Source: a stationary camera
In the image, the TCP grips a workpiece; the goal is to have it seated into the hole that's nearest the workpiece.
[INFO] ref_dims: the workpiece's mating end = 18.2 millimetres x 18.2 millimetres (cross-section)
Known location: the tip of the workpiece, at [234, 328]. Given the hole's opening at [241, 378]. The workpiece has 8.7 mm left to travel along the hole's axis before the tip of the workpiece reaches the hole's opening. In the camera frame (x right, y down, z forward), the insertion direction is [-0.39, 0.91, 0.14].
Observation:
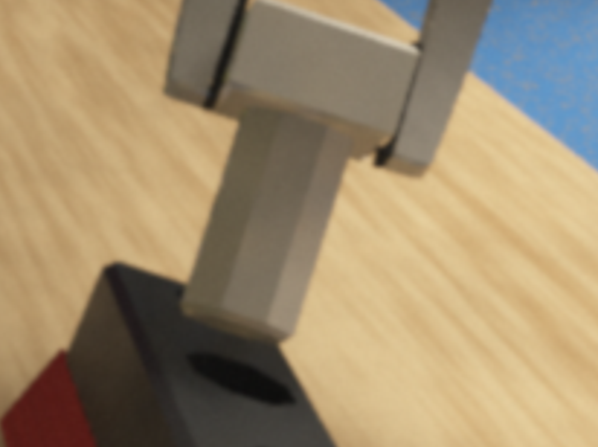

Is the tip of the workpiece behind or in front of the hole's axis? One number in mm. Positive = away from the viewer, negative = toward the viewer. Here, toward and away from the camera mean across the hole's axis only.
-4.9
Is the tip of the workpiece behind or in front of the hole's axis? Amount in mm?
4.9 mm in front
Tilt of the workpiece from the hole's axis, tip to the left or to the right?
Right
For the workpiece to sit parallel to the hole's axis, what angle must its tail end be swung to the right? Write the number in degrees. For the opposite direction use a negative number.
5.5
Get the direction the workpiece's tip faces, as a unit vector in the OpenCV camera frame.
[-0.28, 0.93, -0.22]
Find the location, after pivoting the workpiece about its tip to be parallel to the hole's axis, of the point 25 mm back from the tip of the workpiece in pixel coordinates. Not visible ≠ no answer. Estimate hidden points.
[294, 186]
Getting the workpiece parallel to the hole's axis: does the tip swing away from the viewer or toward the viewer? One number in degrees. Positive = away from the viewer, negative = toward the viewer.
21.2
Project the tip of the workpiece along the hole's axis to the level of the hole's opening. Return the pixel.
[213, 376]
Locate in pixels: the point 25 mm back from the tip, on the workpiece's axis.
[280, 180]
